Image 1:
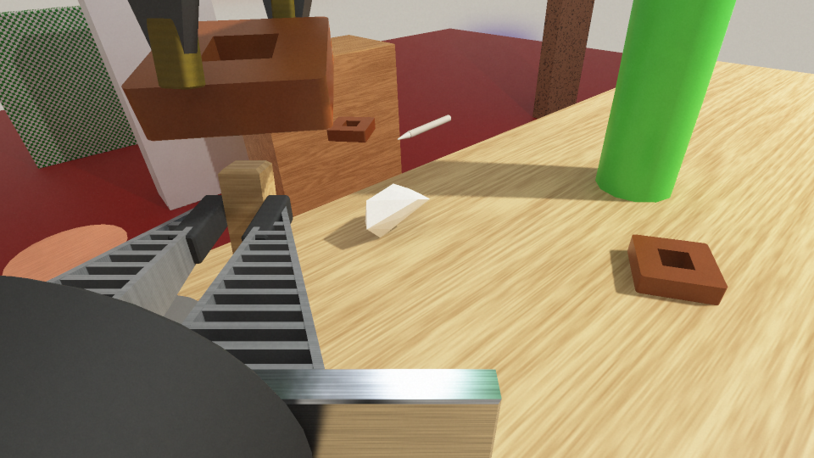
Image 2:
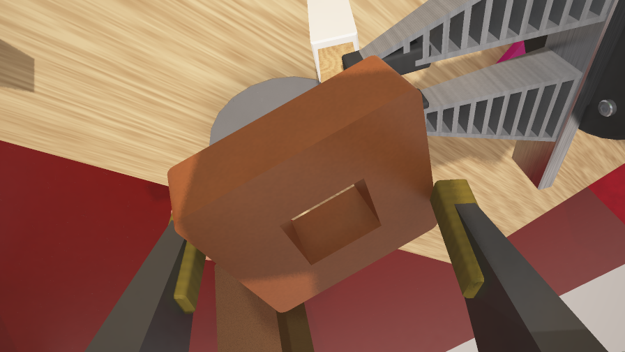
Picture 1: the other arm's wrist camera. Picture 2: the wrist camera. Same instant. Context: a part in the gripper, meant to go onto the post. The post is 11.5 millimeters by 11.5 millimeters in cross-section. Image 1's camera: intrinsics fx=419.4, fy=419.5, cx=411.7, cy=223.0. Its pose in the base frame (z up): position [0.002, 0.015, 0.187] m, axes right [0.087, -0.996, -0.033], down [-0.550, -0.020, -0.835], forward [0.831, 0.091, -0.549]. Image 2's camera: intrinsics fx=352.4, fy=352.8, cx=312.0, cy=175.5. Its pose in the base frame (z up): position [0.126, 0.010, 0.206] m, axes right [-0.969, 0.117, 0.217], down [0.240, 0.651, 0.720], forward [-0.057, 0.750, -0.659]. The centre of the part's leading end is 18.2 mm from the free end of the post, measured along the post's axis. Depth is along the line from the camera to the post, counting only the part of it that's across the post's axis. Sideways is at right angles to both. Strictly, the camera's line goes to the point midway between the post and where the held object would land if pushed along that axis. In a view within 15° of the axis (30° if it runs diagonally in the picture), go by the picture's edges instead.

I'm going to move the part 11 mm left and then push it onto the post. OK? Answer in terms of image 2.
No. That move goes the wrong way. Swing the part's tail end 19 degrees left, pivoting on its leading end. Turn it 8 degrees clockwise, as seen from its tail end. Move the part 11 mm right. Then push it straight on.
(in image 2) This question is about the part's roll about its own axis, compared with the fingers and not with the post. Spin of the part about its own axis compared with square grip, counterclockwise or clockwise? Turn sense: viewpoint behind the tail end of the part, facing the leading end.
Counterclockwise
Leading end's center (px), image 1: (253, 94)
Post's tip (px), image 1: (245, 164)
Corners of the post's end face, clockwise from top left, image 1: (222, 168), (235, 160), (266, 160), (255, 168)
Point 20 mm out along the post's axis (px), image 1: (233, 92)
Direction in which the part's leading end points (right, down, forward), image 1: [0.00, 0.73, 0.68]
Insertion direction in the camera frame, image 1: [0.00, 0.92, 0.40]
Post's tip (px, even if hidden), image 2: (349, 128)
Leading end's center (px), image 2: (311, 182)
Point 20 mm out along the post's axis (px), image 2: (359, 184)
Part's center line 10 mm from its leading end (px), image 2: (327, 212)
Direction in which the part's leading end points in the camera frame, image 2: [-0.37, -0.64, 0.68]
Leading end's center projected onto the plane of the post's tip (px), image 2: (308, 132)
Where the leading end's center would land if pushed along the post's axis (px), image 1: (262, 155)
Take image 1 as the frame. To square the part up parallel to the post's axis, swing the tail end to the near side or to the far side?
Far side
